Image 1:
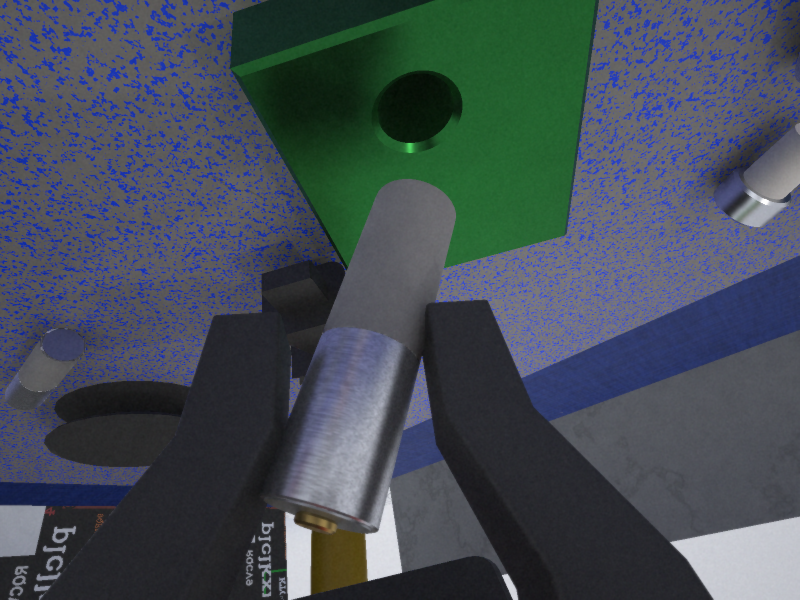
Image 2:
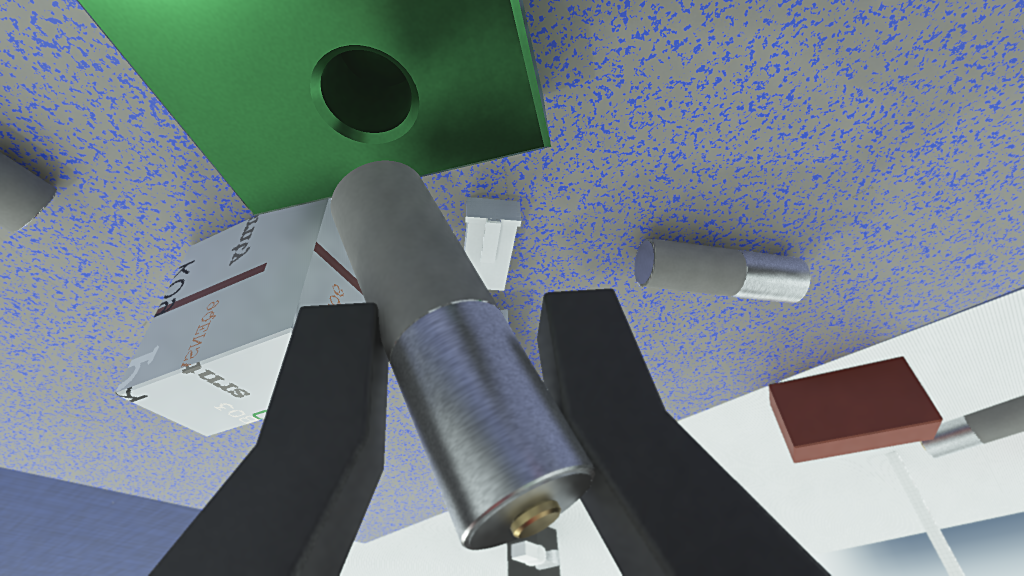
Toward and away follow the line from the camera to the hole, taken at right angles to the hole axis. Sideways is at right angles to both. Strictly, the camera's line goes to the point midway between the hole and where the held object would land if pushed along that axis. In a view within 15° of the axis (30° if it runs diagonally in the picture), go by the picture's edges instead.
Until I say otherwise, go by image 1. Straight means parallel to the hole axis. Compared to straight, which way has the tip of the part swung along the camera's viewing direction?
Away from the camera
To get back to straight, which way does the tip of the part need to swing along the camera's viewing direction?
Toward the camera
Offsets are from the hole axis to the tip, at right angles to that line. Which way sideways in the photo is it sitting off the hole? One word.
left
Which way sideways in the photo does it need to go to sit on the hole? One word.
right
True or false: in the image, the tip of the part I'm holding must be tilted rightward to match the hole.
False
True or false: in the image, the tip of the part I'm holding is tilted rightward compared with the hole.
True
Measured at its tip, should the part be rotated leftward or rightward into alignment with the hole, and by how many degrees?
Leftward, 23°
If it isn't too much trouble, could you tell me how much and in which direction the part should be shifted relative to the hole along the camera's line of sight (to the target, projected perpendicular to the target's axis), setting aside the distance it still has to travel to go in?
3 mm away from the camera
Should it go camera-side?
No.
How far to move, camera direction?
3 mm away from the camera.
